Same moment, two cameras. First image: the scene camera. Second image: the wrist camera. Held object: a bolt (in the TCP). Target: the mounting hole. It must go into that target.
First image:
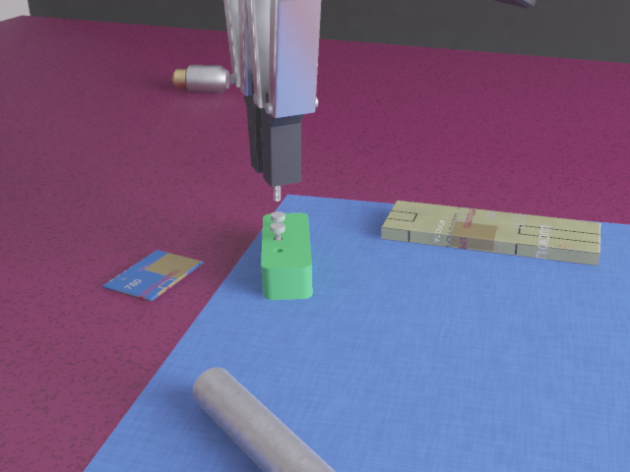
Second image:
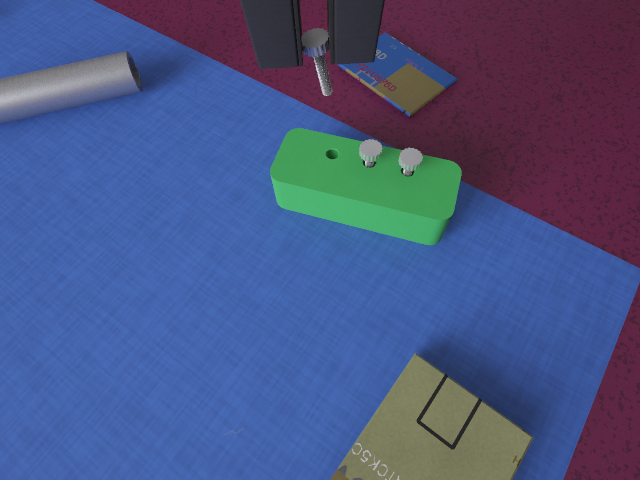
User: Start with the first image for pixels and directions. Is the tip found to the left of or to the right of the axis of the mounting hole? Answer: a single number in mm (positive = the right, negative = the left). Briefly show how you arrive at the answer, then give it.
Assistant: Tip at [277, 199], mounting hole at [278, 250]
Gap along the axis ≈ 27.0 mm
Pushed straight in, it lands at [279, 251]
Its miss has a component of 1.4 px to the right
Scale that way ≈ 2.09 px/mm
Offset = 1.4 / 2.09 = 0.7 mm
Final answer: 0.7
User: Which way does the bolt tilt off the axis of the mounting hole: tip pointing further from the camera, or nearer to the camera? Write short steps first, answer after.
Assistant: Tip at [277, 199]
10 mm back along its center line: [277, 181]
If it were straight, that would be at [276, 179]
The difference has a component of 1.3 px nearer to the camera
At about 0.83 px/mm, that's 1.3 / 0.83 = 1.6 mm
Its upper end leans asin(1.6 / 10) = 9° that way, so its tip points further from the camera
Final answer: Further
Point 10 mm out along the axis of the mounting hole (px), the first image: [277, 231]
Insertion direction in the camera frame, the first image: [0.02, 0.90, 0.44]
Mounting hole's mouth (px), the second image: [332, 153]
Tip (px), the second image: [327, 92]
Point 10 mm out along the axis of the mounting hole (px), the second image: [332, 133]
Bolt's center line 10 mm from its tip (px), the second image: [320, 63]
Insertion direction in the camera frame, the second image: [0.04, 0.47, 0.88]
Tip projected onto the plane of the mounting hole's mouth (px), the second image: [329, 154]
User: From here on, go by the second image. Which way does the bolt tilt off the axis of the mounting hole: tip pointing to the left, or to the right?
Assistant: Right
